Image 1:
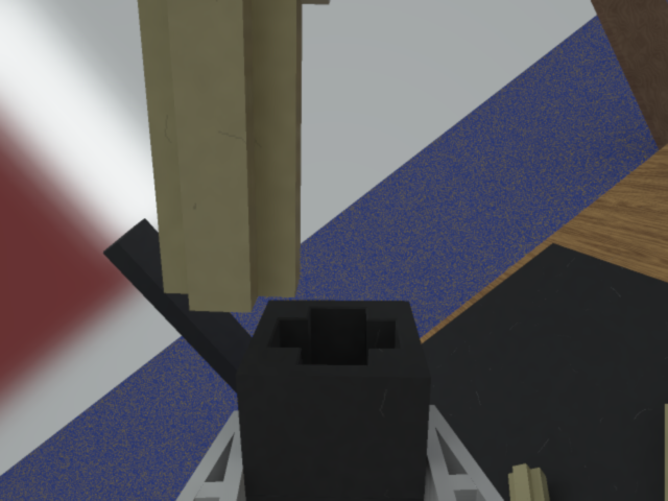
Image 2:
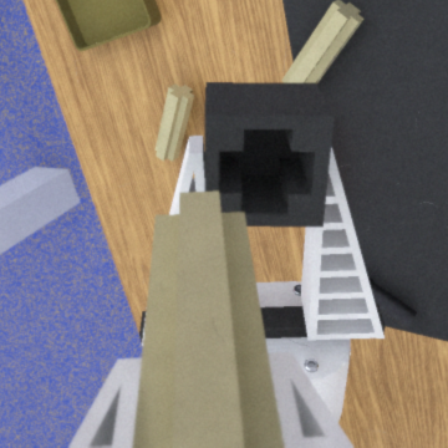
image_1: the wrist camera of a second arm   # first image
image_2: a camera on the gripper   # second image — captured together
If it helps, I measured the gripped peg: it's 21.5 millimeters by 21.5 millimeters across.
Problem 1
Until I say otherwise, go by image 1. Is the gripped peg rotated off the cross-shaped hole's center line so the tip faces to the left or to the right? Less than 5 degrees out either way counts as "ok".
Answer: ok

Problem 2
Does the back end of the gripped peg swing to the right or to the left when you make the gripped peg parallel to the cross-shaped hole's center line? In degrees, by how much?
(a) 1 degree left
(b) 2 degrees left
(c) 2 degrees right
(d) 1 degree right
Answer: b

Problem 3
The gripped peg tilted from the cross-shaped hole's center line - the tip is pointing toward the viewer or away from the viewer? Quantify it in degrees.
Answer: 2 degrees away

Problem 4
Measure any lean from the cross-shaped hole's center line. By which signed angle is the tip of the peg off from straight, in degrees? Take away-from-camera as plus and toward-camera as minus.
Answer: +2°

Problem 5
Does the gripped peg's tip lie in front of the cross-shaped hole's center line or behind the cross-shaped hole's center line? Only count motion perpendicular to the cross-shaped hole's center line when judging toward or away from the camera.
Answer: In front

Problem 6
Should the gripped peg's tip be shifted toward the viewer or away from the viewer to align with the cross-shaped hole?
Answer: Away

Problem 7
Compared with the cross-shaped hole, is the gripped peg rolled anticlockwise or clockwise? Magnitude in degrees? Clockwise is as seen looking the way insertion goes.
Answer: 1 degree anticlockwise
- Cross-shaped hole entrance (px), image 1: (336, 331)
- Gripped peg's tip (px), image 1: (235, 284)
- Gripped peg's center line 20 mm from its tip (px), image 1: (231, 168)
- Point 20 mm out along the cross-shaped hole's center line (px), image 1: (335, 234)
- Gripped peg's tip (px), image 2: (200, 229)
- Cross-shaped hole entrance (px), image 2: (266, 173)
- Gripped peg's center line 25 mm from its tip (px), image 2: (202, 298)
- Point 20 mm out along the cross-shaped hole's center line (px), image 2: (274, 212)
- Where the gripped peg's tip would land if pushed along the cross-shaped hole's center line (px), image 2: (201, 202)
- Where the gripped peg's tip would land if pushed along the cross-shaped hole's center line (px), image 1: (240, 353)
